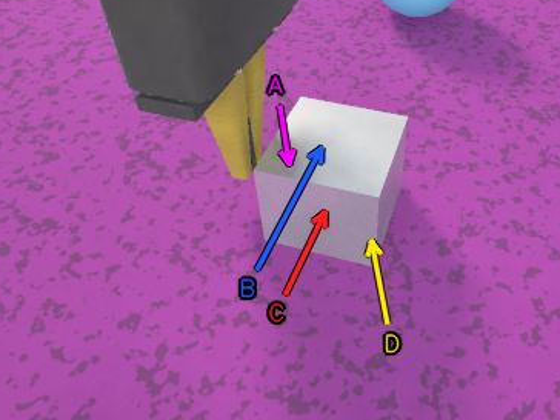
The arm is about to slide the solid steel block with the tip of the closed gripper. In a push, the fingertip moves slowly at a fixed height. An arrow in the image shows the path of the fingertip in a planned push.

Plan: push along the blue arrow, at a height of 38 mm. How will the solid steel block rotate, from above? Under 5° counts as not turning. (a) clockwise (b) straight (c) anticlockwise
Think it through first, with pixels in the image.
The push goes from [257, 268] to [321, 148].
In the image, it goes mostly up.
The center of mass is at [336, 178]. Projected to the push's height, it's at [335, 150].
The push's line passes left of the center of mass.
Pushing up, left of the center of mass, turns it clockwise.
Answer: a
